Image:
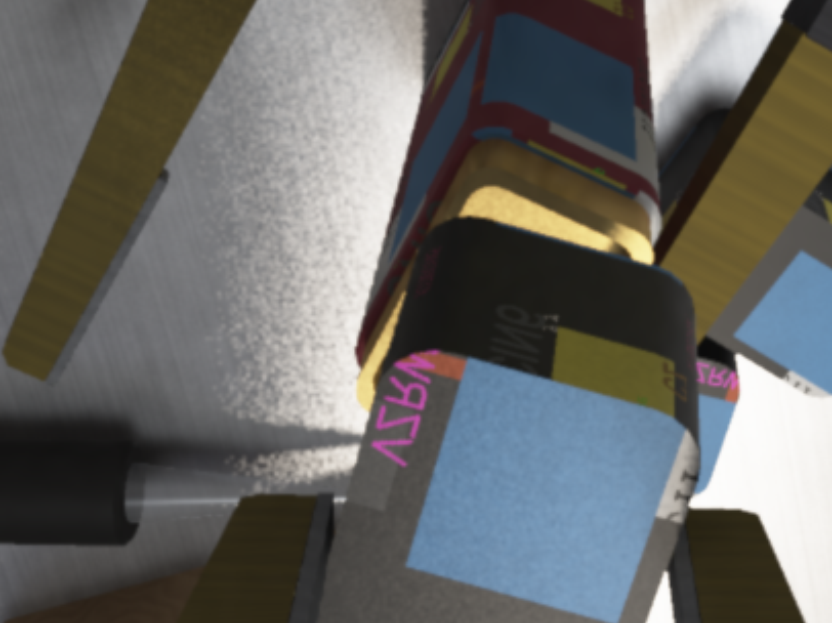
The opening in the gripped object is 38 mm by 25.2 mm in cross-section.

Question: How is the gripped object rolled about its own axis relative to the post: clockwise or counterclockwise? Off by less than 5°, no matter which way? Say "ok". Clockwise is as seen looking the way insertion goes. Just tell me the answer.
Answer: Counterclockwise

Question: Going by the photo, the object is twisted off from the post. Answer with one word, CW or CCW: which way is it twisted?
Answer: CCW

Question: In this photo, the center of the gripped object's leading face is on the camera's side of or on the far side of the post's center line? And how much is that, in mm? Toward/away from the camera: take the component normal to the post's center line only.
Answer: Camera's side, 7.0 mm

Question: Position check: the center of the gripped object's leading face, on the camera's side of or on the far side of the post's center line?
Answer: Camera's side

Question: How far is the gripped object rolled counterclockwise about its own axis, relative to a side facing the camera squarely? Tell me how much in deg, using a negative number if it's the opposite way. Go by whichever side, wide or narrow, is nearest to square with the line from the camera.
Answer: -8

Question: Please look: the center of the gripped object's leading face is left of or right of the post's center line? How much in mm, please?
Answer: Right, 2.7 mm

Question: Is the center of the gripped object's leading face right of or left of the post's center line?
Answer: Right

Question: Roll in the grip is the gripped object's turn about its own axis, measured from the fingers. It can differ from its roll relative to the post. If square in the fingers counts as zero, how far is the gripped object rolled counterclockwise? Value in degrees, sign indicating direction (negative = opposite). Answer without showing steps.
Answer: -13

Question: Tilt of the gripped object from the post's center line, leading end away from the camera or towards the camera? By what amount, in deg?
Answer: Away, 1°

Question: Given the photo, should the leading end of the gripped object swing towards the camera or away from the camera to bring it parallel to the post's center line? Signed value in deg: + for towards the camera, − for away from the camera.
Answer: 1

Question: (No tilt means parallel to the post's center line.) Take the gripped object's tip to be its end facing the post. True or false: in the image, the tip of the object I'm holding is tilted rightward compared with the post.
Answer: True

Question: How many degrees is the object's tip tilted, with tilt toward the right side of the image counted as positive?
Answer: 2°
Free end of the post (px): [500, 325]
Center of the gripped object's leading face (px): [516, 414]
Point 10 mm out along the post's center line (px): [496, 368]
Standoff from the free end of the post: 29.9 mm
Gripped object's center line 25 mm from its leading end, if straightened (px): [503, 566]
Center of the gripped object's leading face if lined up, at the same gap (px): [485, 468]
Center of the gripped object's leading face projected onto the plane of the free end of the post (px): [528, 276]
